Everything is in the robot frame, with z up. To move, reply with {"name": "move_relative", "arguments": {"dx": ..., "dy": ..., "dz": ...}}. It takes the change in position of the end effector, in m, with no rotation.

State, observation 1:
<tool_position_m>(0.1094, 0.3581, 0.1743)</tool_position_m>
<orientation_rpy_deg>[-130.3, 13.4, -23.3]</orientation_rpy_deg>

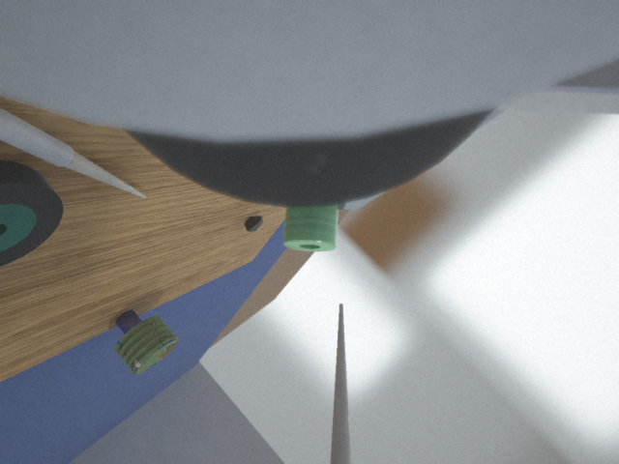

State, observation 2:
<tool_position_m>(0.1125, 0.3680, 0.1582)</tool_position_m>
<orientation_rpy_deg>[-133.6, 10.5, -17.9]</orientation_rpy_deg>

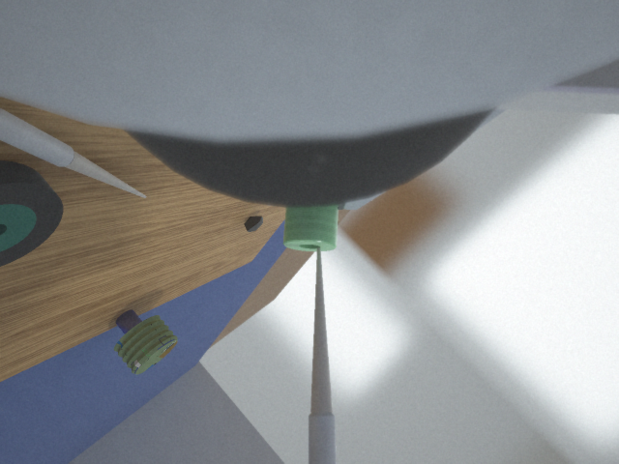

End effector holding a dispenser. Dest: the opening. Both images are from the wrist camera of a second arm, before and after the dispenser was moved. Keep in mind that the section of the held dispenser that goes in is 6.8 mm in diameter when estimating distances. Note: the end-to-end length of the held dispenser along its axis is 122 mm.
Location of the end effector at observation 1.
(0.1094, 0.3581, 0.1743)
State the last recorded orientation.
[-133.6, 10.5, -17.9]
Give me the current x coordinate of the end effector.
0.1125
